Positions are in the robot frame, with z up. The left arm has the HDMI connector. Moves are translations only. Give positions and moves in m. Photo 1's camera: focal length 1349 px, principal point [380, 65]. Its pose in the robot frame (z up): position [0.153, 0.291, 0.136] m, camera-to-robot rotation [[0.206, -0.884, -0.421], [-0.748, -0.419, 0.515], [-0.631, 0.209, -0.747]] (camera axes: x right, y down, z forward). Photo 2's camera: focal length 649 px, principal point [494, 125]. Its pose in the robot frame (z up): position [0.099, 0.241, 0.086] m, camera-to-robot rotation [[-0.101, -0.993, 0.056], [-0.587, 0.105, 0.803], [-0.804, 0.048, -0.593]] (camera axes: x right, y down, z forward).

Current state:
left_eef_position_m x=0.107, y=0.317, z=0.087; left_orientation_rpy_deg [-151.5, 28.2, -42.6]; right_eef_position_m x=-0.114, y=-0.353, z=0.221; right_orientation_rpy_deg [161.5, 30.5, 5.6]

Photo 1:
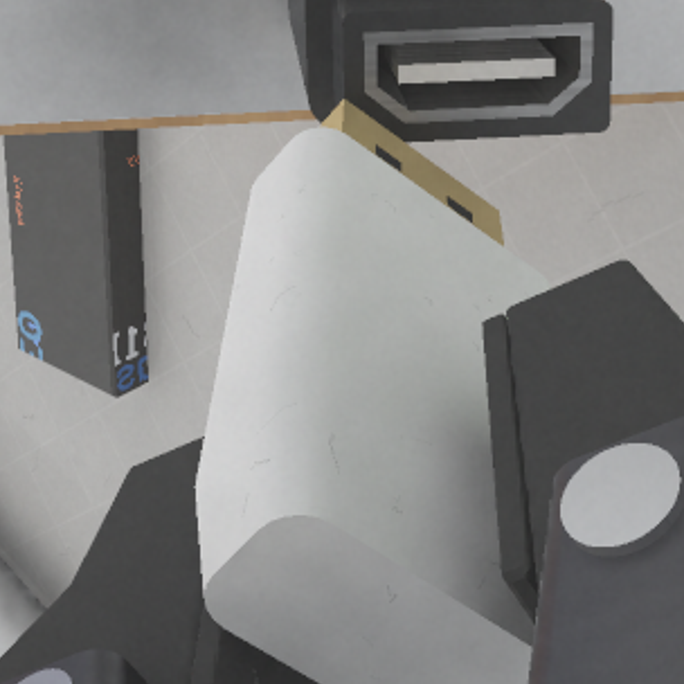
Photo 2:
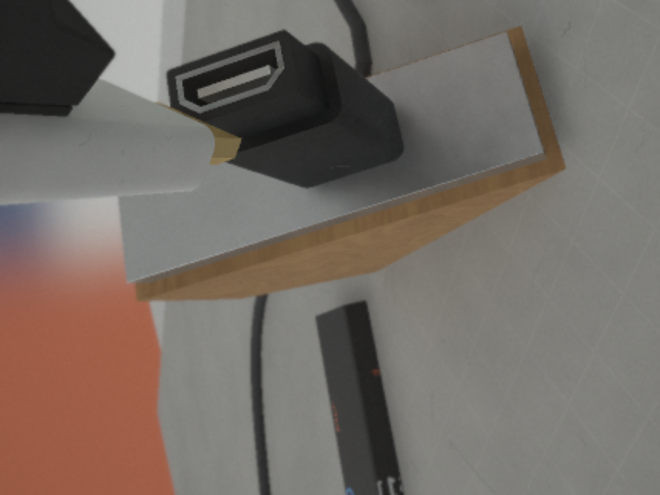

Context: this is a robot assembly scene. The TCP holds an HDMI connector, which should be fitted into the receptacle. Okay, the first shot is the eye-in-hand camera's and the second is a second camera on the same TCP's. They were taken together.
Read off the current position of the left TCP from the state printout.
x=0.107, y=0.317, z=0.087
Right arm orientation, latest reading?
[161.5, 30.5, 5.6]
